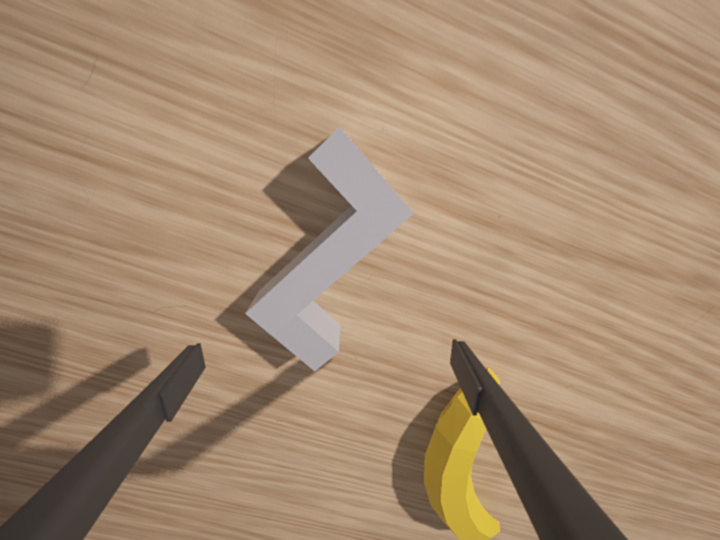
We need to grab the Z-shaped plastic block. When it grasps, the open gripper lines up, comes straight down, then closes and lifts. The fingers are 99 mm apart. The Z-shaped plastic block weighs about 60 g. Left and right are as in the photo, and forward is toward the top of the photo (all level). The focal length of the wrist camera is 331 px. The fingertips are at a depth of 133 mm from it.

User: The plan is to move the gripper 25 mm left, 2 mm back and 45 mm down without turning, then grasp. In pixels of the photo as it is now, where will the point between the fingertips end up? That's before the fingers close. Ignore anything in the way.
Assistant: (286, 306)

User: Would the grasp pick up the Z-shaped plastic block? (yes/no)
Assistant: yes
